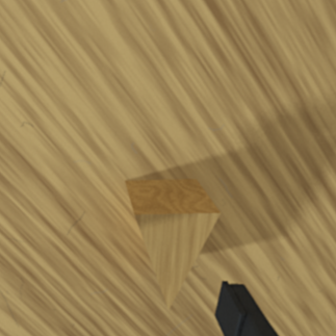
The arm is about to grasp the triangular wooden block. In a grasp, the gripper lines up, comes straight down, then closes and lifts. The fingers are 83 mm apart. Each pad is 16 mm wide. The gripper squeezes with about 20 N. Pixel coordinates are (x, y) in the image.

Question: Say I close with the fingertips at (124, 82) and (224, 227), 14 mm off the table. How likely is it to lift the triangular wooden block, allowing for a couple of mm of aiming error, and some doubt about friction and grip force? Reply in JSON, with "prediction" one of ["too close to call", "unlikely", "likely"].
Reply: {"prediction": "too close to call"}
